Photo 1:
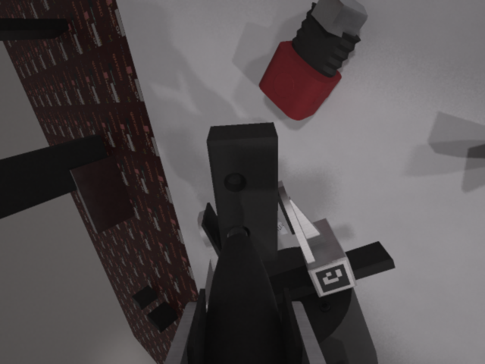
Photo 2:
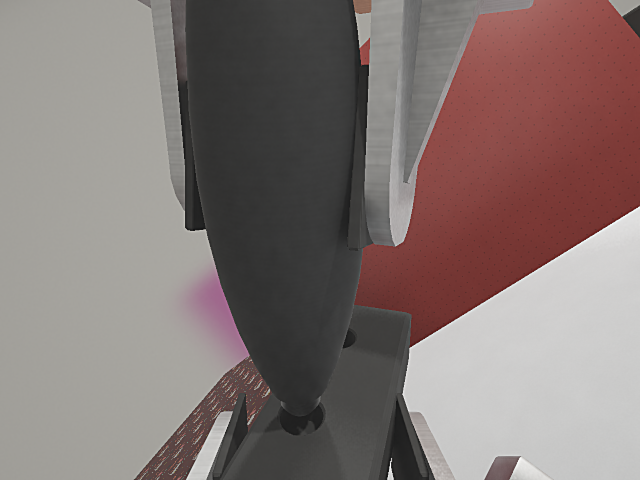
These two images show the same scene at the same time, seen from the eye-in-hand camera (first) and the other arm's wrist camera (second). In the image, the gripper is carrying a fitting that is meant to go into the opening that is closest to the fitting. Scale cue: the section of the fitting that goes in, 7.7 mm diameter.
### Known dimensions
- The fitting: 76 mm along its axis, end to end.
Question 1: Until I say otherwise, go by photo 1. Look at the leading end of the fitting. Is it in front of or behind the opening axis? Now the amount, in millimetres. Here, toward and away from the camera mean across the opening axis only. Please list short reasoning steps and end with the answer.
Photo 1: tip at (237, 232), opening at (239, 233)
Photo 2: tip at (300, 401), opening at (301, 414)
Let g be the gap along the axis, d the offset away from photo 1's camera, and s the offset to the right in photo 1
s ≈ -1.0 mm
In photo 1 it looks -0.7 mm out along the axis: 0.67 g + 0.74 d + 0.01 s = -0.7
In photo 2 it looks 2.2 mm out along the axis: 0.68 g - 0.63 d - 0.38 s = 2.2
Solving: g = 1.0 mm, d = -1.8 mm
Answer: In front, 1.8 mm
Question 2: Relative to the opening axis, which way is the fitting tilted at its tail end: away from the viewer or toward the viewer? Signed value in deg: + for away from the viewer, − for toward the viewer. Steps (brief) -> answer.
Tip at (237, 232)
30 mm back along its center line: (241, 303)
If it were straight, that would be at (236, 298)
The difference has a component of 5.3 px away from the viewer
At about 2.04 px/mm, that's 5.3 / 2.04 = 2.6 mm
Its tail end leans asin(2.6 / 30) = 5° that way, so its tip points toward the viewer
Answer: 5
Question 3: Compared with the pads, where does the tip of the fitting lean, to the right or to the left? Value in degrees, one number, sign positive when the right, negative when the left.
-3
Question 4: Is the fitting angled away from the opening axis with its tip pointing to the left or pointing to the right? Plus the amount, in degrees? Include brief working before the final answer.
Tip at (237, 232)
30 mm back along its center line: (241, 303)
If it were straight, that would be at (236, 298)
The difference has a component of 5.8 px to the right
At about 3.24 px/mm, that's 5.8 / 3.24 = 1.8 mm
Its tail end leans asin(1.8 / 30) = 3° that way, so its tip points to the left
Answer: Left, 3 degrees
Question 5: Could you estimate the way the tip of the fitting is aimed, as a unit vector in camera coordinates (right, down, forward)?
[-0.06, -0.59, 0.81]
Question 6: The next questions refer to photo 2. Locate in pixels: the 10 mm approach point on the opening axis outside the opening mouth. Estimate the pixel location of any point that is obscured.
(297, 371)
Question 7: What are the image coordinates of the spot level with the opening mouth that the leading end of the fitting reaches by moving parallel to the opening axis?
(301, 405)
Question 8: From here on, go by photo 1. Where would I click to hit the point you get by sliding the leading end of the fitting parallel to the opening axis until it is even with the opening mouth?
(237, 230)
